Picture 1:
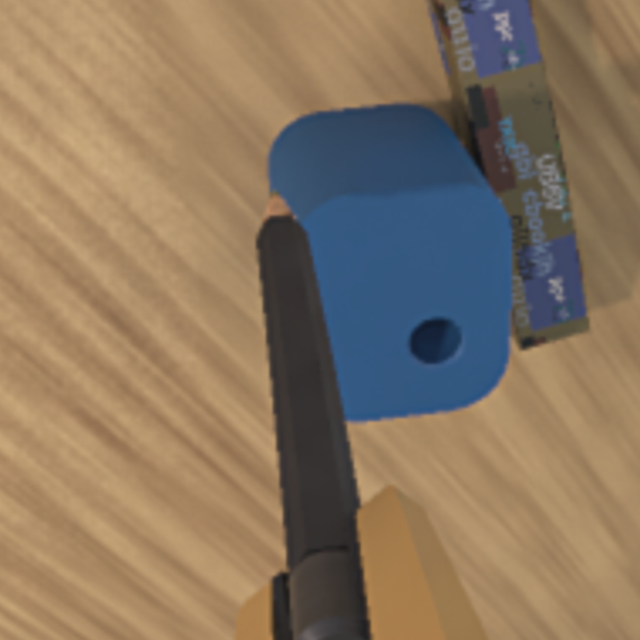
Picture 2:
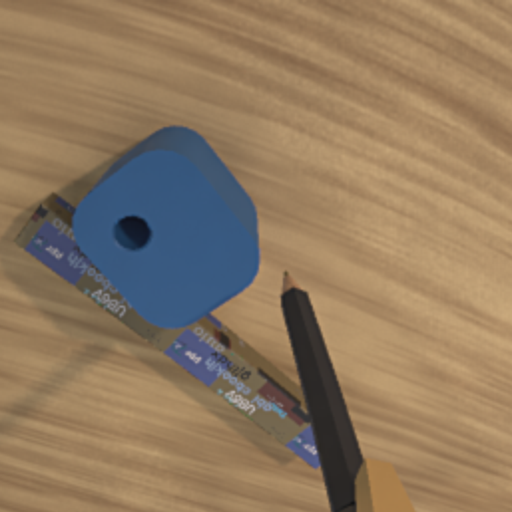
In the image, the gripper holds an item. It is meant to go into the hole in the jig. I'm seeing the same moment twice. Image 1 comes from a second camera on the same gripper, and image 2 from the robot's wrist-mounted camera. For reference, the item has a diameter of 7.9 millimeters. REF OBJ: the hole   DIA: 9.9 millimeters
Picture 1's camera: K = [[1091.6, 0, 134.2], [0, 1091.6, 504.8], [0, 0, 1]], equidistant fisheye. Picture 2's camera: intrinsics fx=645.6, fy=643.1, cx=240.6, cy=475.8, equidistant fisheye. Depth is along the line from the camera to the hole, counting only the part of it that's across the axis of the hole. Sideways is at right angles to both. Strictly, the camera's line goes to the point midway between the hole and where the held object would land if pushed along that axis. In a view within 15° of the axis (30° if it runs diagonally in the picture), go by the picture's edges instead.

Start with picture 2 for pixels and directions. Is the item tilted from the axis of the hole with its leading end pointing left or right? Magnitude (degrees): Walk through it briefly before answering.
Leading end at (285, 272)
50 mm back along its center line: (313, 365)
If it were straight, that would be at (299, 362)
The difference has a component of 15.5 px right
At about 4.73 px/mm, that's 15.5 / 4.73 = 3.3 mm
Its tail end leans asin(3.3 / 50) = 4° that way, so its leading end points left
Answer: Left, 4°
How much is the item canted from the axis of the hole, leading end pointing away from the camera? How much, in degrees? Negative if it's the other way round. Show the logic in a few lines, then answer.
Leading end at (285, 272)
50 mm back along its center line: (313, 365)
If it were straight, that would be at (299, 362)
The difference has a component of 1.5 px away from the camera
At about 4.17 px/mm, that's 1.5 / 4.17 = 0.4 mm
Its tail end leans asin(0.4 / 50) = 0° that way
Answer: 0
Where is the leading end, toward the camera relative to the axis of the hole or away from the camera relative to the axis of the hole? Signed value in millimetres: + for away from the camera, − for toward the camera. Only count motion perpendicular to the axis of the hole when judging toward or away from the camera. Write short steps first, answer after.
Picture 2: leading end at (285, 272), hole at (131, 233)
Picture 1: leading end at (274, 192), hole at (436, 343)
Let g be the gap along the axis, d the offset away from picture 2's camera, and s the offset to the right in picture 2
s ≈ 42.8 mm
In picture 2 it looks -8.5 mm out along the axis: 0.35 g + 0.88 d - 0.32 s = -8.5
In picture 1 it looks -33.2 mm out along the axis: 0.57 g - 0.38 d - 0.73 s = -33.2
Solving: g = 0.4 mm, d = 5.7 mm
Answer: 5.7
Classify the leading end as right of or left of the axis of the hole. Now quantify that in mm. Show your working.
Leading end at (285, 272), hole at (131, 233)
Gap along the axis ≈ 0.2 mm
Pushed straight in, it lands at (285, 272)
Its miss has a component of 158.4 px right
Scale that way ≈ 3.7 px/mm
Offset = 158.4 / 3.7 = 42.8 mm
Answer: Right, 42.8 mm
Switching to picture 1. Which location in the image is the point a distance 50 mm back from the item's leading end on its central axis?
(297, 337)
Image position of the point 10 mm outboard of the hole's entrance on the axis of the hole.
(448, 373)
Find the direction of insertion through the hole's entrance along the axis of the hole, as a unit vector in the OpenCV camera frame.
[0.00, -0.65, 0.76]
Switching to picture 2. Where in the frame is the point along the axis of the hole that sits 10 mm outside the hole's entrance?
(125, 245)
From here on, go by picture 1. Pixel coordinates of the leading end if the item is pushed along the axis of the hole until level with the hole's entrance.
(274, 191)
